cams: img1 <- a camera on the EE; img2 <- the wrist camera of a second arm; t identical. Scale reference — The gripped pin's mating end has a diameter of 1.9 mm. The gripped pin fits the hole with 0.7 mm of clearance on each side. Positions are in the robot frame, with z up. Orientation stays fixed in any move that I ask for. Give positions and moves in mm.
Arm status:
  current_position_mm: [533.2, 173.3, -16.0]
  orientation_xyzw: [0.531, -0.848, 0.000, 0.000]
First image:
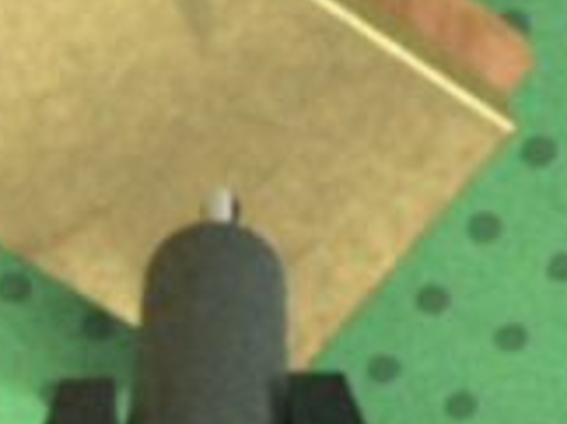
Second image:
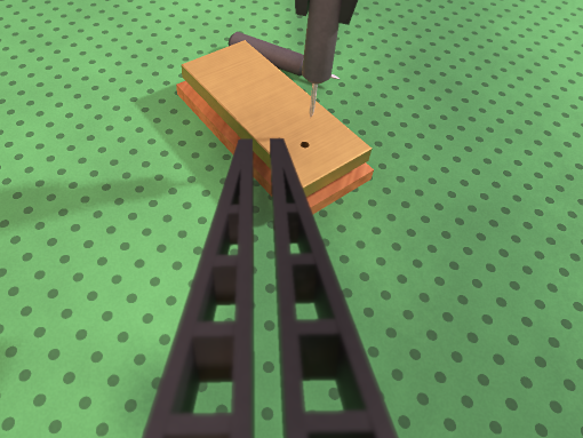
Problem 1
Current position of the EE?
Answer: [533.2, 173.3, -16.0]
